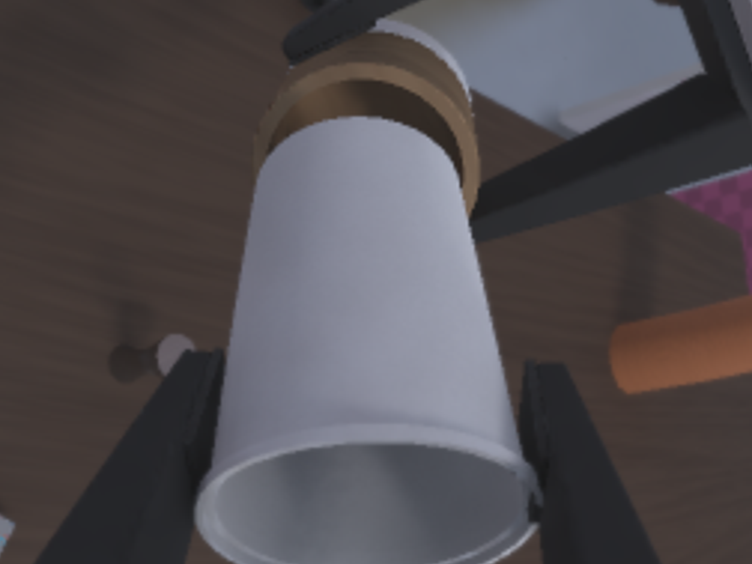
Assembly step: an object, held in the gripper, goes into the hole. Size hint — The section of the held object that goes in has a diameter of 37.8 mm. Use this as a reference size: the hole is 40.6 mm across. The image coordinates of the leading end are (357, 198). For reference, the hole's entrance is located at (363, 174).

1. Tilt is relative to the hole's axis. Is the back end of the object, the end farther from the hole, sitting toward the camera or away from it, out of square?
Away from it
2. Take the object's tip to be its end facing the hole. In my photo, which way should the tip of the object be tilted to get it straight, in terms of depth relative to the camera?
Away from the camera
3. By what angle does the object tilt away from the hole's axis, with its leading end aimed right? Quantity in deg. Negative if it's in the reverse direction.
-8
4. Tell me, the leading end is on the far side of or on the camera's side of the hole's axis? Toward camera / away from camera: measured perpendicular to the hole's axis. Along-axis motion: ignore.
camera's side
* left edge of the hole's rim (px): (266, 155)
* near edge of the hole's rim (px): (381, 81)
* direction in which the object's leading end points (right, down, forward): [-0.09, -0.56, 0.82]
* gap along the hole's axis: 16.9 mm
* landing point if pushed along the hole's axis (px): (364, 164)
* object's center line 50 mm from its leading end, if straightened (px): (329, 352)
